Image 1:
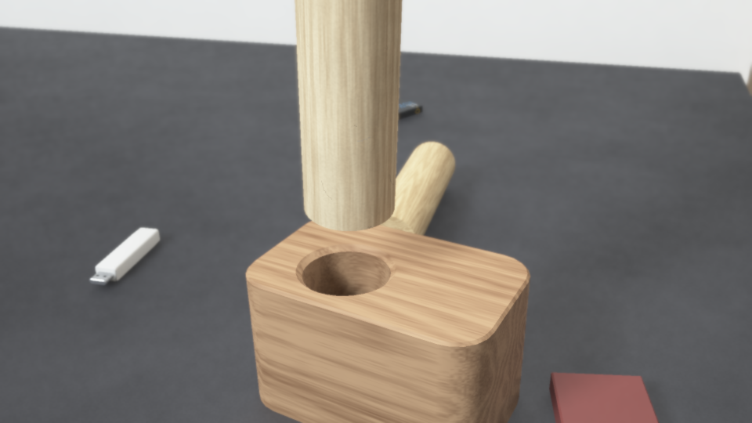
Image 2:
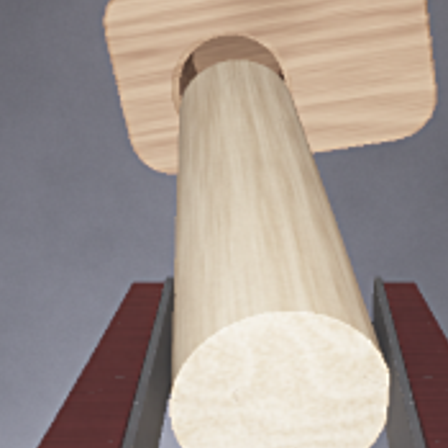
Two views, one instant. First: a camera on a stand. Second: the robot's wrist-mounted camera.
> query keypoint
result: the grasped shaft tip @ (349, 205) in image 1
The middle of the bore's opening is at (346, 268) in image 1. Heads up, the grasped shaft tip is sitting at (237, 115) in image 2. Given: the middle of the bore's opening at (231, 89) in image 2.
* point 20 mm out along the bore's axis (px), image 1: (344, 213)
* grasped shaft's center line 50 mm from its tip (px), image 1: (348, 49)
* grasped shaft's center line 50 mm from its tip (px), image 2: (252, 214)
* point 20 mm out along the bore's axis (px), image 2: (227, 111)
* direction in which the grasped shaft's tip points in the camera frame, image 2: [-0.10, -0.38, 0.92]
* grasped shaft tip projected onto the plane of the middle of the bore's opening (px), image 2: (241, 89)
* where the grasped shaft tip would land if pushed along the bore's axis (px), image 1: (352, 270)

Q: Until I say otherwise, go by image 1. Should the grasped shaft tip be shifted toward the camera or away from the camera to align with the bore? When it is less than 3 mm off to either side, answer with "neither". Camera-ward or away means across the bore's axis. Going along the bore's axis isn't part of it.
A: neither

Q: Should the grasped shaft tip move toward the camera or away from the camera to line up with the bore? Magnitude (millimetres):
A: away, 1.7 mm

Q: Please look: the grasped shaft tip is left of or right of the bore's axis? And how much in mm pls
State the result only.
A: right, 1.8 mm

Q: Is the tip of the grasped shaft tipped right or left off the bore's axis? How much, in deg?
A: left, 1.5°

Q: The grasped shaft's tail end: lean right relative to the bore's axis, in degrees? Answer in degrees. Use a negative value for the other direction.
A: 1.5

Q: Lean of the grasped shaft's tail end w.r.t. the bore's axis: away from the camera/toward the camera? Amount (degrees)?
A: toward, 6.7°

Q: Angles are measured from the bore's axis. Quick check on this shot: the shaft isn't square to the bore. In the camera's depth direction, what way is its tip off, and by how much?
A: Away from the camera, 6.7°

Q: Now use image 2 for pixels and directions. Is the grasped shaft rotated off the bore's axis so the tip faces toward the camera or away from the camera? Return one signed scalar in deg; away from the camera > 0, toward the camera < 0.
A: -3.0
